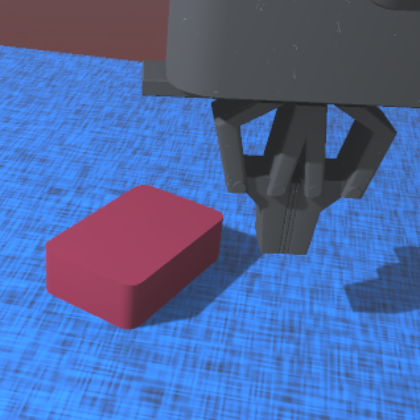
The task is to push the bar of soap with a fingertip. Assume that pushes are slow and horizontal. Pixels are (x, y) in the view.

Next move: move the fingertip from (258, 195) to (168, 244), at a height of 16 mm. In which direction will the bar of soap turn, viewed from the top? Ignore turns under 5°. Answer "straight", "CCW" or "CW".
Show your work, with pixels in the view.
In the view, it goes mostly left.
The center of mass is at (137, 250). Projected to the push's height, it's at (137, 243).
The push's line passes below the center of mass.
Pushing left, below the center of mass, turns it clockwise.
Answer: CW
